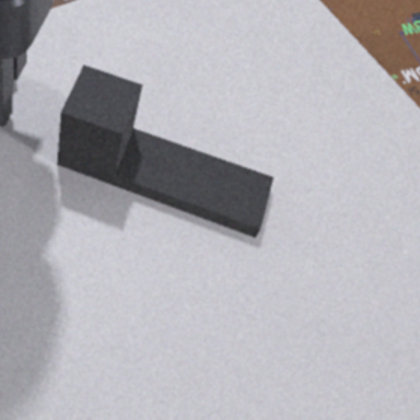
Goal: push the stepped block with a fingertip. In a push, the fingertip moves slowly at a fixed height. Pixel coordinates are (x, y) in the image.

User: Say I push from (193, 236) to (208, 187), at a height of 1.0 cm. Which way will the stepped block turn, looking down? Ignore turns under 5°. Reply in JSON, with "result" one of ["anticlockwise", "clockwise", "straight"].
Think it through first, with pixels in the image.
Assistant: In the image, it goes mostly up.
The center of mass is at (130, 144). Projected to the push's height, it's at (128, 155).
The push's line passes right of the center of mass.
Pushing up, right of the center of mass, turns it counterclockwise.
Answer: {"result": "anticlockwise"}
